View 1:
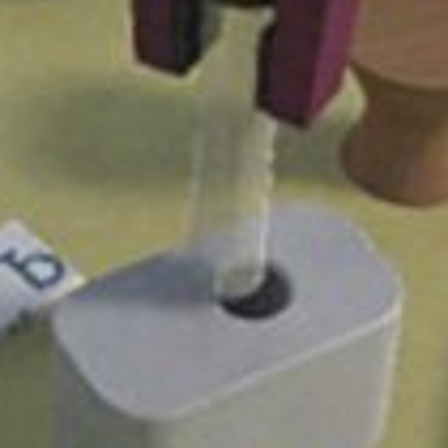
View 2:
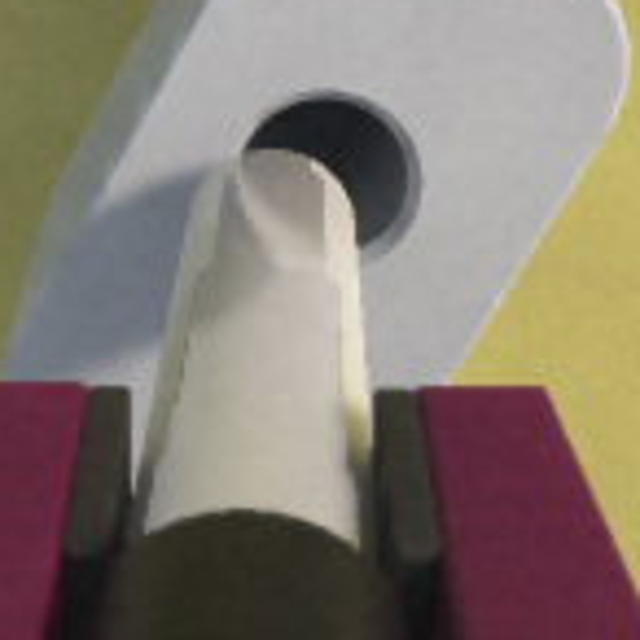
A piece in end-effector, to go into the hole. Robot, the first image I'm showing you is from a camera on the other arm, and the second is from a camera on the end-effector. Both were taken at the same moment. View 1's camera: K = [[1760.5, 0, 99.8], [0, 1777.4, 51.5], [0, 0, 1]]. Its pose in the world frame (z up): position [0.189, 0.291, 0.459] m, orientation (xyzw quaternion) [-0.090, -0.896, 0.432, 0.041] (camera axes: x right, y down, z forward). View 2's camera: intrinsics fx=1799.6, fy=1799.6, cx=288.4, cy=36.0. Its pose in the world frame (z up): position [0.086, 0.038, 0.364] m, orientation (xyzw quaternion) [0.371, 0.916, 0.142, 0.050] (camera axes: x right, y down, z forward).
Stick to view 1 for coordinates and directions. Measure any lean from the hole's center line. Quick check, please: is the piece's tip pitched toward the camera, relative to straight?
Yes
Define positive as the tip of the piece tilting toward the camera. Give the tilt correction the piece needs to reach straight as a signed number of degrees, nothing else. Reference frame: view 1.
-4
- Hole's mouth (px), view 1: x=251, y=287
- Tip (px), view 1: x=224, y=276
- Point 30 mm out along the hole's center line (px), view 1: x=260, y=161
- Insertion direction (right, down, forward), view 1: [0.00, 0.78, 0.62]
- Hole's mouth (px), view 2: x=323, y=184
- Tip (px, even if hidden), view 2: x=271, y=224
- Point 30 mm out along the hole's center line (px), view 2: x=337, y=358
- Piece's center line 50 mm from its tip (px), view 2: x=251, y=542
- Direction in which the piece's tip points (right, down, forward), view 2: [0.01, -0.23, 0.97]
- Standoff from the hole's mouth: 2.6 mm
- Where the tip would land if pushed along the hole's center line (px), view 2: x=271, y=212
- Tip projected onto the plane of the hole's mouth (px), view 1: x=224, y=286
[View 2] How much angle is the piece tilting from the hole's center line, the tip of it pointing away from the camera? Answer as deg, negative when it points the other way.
4
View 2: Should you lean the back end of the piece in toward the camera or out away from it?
away
